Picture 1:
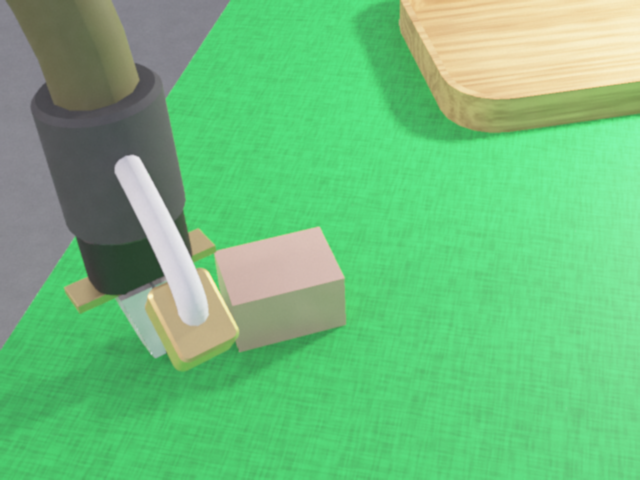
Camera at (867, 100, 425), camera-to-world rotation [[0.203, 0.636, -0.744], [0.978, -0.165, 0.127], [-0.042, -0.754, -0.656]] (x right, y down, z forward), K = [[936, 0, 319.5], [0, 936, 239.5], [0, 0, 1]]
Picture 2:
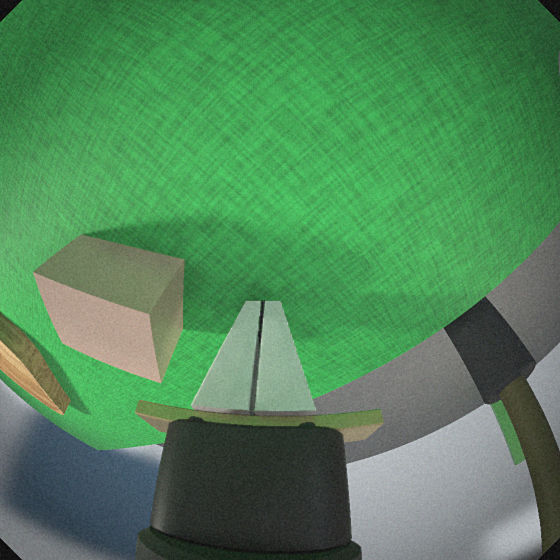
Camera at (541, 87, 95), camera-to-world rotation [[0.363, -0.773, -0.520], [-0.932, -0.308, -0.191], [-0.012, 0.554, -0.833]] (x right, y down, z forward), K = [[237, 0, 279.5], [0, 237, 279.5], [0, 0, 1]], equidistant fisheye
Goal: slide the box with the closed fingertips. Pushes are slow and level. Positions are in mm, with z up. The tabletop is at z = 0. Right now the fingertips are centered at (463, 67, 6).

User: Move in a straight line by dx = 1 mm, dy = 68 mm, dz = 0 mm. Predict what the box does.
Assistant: It slides, and turns counterclockwise by about 20° (seen from above).
